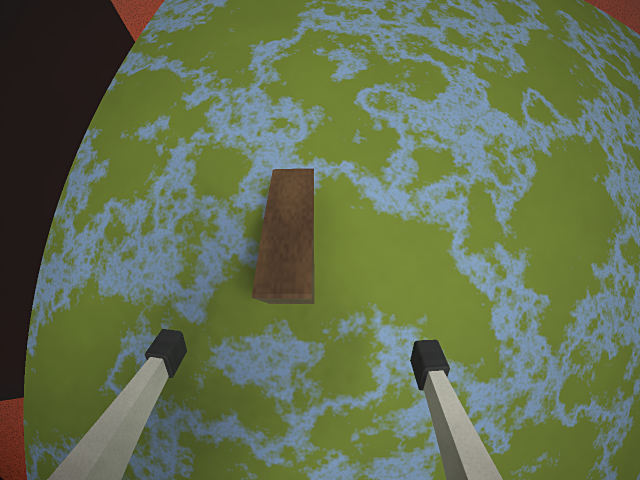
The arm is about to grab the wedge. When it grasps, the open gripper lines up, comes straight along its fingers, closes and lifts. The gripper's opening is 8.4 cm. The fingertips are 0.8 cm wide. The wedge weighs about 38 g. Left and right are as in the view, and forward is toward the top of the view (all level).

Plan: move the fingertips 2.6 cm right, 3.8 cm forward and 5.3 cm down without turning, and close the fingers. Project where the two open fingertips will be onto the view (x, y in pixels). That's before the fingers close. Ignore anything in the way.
[274, 267] and [429, 270]

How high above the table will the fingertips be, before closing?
2.7 cm

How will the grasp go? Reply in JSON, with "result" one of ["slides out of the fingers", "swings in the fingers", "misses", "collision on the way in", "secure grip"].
{"result": "collision on the way in"}

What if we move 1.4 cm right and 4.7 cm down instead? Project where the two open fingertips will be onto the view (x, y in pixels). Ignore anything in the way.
[248, 338] and [414, 341]

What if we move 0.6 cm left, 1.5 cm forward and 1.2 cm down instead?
[184, 303] and [387, 311]

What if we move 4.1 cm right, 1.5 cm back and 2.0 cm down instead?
[297, 378] and [486, 372]

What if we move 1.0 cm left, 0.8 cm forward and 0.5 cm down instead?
[168, 318] and [382, 329]

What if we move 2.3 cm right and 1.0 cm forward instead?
[244, 318] and [468, 319]

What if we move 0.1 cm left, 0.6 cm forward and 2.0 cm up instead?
[159, 326] and [425, 338]

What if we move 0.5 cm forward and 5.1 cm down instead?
[224, 326] and [386, 332]

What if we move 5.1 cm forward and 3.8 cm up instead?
[149, 171] and [437, 172]
